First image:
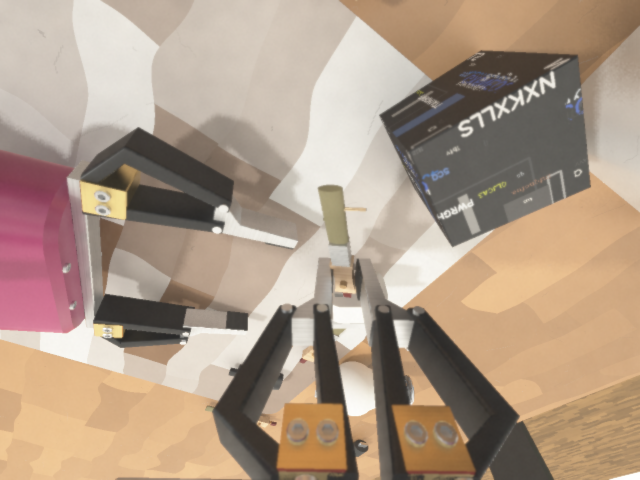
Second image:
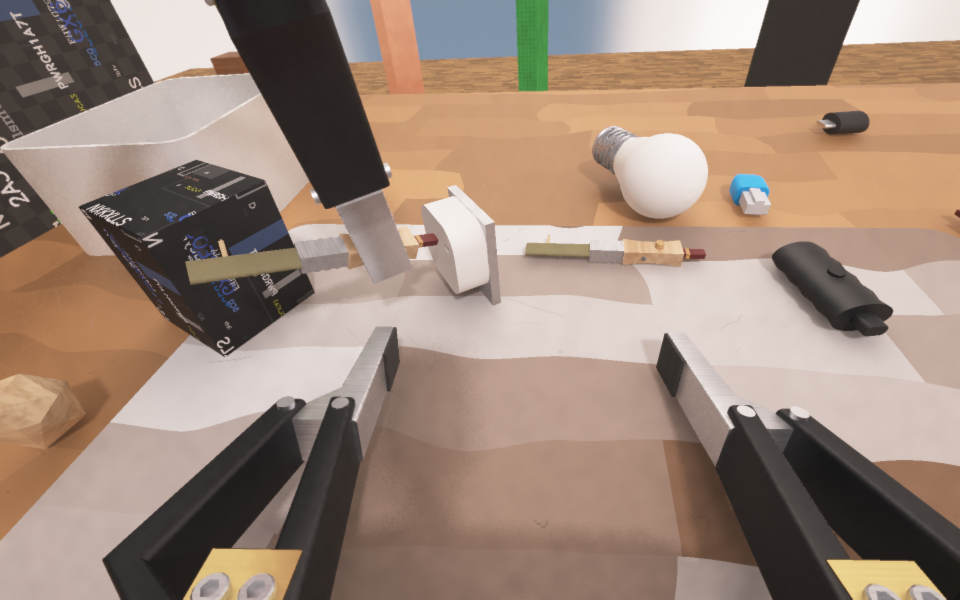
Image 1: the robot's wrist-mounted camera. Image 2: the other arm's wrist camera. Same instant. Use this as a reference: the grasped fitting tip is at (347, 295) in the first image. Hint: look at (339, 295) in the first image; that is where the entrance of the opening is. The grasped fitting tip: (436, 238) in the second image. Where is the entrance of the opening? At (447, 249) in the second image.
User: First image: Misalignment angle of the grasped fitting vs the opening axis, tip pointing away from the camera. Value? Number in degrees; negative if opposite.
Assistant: 16

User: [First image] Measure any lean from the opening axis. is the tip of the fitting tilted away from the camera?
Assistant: yes

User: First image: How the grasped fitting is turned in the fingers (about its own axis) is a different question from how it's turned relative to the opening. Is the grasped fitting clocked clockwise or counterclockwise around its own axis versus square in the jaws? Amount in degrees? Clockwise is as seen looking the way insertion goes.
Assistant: Unclear from this view: somewhere between 35° clockwise and 4° clockwise. A closer look or another angle would help.
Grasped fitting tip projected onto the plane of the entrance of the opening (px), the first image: (347, 298)

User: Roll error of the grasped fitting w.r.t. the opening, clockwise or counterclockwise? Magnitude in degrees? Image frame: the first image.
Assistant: Can't tell exactly from this view: somewhere between 38° clockwise and 7° clockwise. I'd look again from closer, or from another side.

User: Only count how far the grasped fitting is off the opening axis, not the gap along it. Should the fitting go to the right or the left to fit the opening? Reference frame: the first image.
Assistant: It should go to the left.
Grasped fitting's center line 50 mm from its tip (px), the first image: (339, 248)
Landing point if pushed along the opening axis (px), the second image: (441, 237)
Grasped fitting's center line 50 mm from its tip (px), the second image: (315, 255)

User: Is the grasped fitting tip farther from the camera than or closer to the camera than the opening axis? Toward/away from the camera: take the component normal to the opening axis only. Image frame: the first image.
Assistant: Closer

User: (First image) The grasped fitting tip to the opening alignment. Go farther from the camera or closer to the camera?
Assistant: Farther
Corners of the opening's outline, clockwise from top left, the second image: (444, 242), (449, 248), (450, 255), (445, 249)
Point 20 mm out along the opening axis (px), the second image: (402, 263)
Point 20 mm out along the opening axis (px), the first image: (339, 272)
